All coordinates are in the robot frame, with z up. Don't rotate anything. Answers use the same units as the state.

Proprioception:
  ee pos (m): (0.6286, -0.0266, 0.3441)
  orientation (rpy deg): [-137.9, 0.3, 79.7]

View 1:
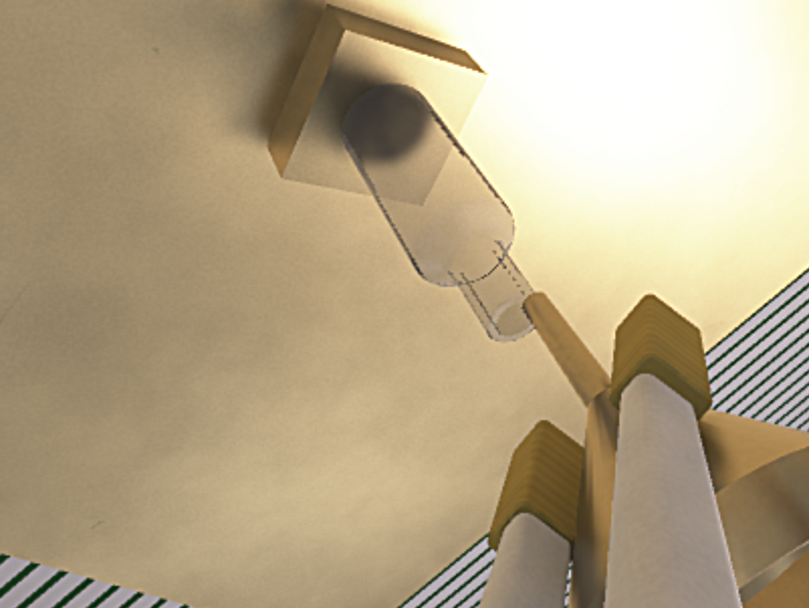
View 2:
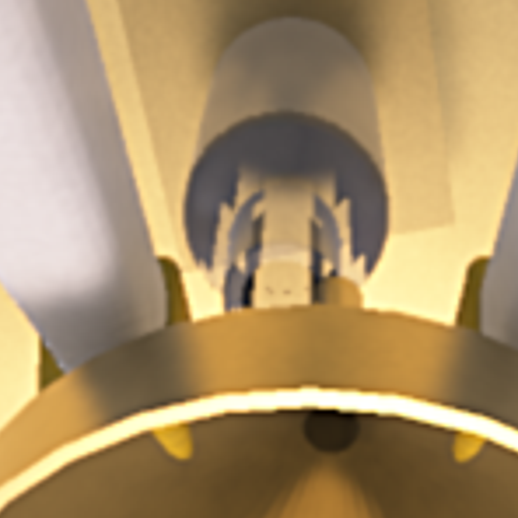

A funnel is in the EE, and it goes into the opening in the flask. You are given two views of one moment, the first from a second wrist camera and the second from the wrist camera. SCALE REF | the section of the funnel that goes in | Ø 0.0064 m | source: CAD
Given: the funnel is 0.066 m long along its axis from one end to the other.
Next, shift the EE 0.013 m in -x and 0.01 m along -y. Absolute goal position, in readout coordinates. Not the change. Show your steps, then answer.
Now at (0.6286, -0.0266, 0.3441)
Move by (-0.0130, -0.0100, 0.0000)
x: 0.6286 - 0.0130 = 0.6156
y: -0.0266 - 0.0100 = -0.0366
z: 0.3441 + 0.0000 = 0.3441
Answer: (0.6156, -0.0366, 0.3441)
